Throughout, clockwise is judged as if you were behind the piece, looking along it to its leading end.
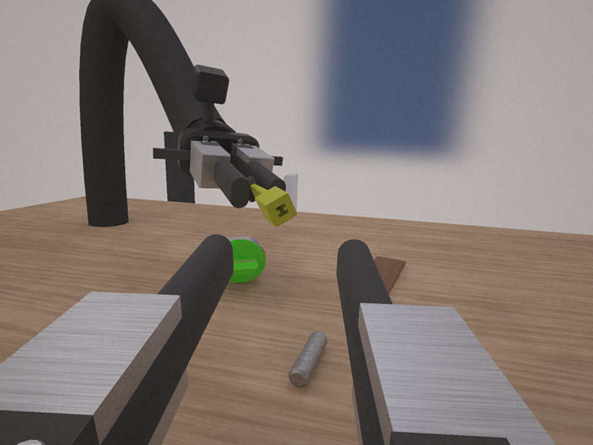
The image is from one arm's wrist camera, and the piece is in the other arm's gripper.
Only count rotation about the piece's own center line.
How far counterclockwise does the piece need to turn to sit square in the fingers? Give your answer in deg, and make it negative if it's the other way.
31
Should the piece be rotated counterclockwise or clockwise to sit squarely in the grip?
Counterclockwise
